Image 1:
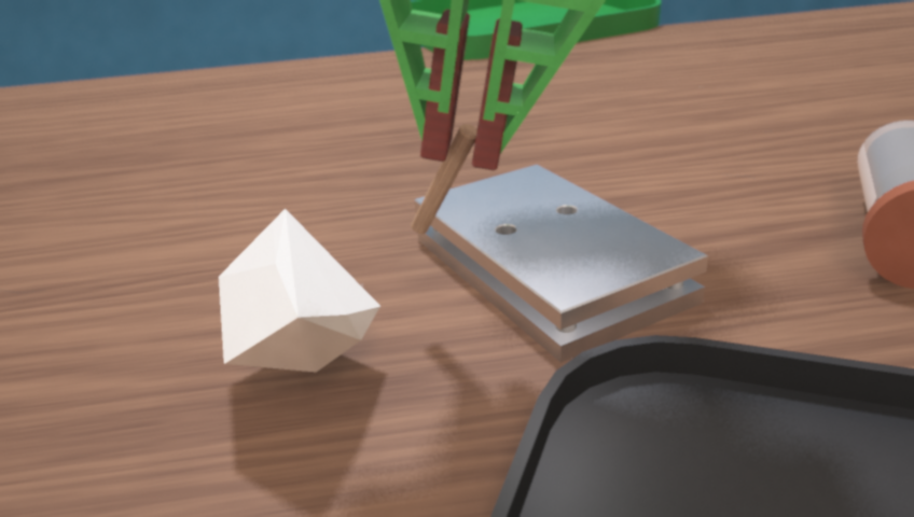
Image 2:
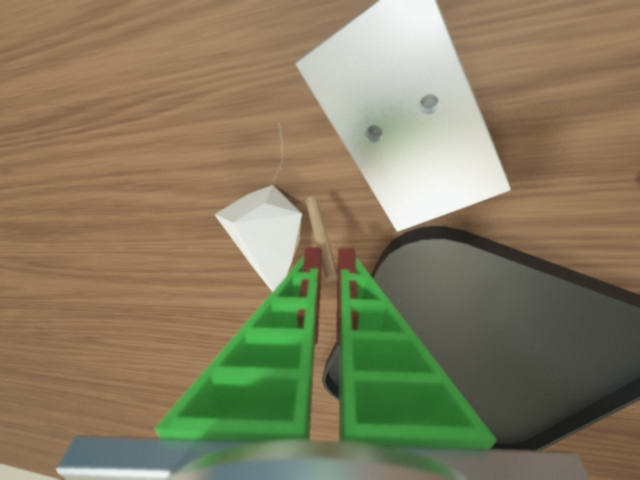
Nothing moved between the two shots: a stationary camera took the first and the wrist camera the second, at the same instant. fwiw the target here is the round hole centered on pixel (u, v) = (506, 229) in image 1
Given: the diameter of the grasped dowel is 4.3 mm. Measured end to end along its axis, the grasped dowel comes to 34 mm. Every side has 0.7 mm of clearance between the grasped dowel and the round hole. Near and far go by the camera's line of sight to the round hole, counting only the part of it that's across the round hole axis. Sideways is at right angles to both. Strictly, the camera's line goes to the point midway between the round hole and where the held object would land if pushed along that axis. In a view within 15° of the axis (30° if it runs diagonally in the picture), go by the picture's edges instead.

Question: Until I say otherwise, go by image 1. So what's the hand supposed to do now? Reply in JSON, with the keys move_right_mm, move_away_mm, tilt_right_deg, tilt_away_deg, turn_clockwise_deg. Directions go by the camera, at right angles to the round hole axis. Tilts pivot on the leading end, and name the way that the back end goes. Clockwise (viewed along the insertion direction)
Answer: {"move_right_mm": 22.3, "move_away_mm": 20.3, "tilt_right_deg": -23, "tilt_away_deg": 24, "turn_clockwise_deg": 0}
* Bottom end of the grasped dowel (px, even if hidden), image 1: x=419, y=227
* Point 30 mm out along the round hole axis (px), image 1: x=502, y=125
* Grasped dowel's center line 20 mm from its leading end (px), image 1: x=446, y=174
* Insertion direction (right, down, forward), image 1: [0.06, 0.87, 0.48]
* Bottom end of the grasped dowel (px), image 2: x=311, y=199
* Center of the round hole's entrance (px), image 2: x=373, y=133
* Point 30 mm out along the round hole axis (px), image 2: x=360, y=171
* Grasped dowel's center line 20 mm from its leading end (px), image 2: x=322, y=243
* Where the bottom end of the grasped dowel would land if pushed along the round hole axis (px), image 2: x=319, y=183
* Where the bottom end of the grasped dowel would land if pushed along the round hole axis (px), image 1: x=423, y=272
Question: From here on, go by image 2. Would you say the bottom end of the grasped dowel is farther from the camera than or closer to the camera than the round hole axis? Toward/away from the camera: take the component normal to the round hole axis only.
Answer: Farther
